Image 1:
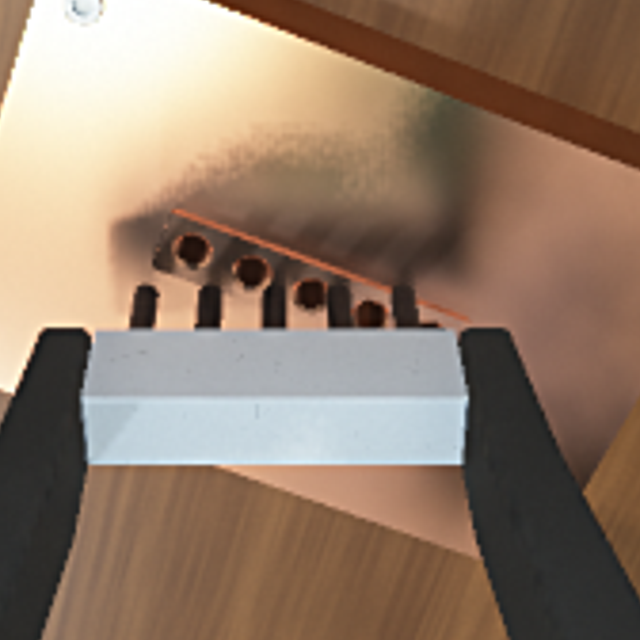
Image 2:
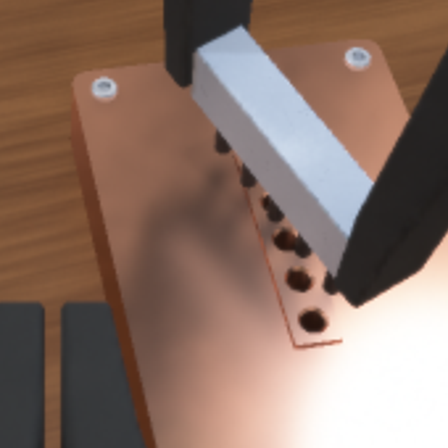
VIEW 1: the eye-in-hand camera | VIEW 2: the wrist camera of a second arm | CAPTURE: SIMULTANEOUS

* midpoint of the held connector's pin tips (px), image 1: (274, 294)
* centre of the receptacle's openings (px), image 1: (311, 295)
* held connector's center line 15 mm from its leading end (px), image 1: (274, 365)
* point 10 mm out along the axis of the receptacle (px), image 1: (308, 333)
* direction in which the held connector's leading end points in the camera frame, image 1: [0.00, -0.51, 0.86]
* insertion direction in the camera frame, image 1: [0.06, -0.41, 0.91]
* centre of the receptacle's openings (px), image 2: (286, 239)
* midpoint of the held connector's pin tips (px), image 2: (275, 214)
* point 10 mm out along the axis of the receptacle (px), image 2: (296, 205)
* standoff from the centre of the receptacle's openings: 1.3 mm
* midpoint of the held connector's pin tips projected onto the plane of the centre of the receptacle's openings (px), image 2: (274, 218)
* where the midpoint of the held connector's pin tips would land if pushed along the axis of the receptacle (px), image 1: (275, 289)
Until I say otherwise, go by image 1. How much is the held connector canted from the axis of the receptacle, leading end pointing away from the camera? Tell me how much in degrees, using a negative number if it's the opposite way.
-6
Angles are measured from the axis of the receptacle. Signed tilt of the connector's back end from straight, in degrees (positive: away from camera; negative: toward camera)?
+6°
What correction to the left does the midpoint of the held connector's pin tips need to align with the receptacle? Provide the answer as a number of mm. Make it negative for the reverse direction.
-4.6
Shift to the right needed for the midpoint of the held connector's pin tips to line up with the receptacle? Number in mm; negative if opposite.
4.6
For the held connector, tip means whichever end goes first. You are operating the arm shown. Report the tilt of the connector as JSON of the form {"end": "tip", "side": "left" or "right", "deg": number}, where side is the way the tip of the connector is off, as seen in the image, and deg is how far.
{"end": "tip", "side": "left", "deg": 4}
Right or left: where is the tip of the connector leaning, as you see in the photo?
left
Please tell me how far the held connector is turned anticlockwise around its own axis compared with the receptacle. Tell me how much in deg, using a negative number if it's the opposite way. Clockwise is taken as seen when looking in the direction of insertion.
21
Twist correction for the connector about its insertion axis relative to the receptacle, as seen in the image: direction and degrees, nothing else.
clockwise 21°
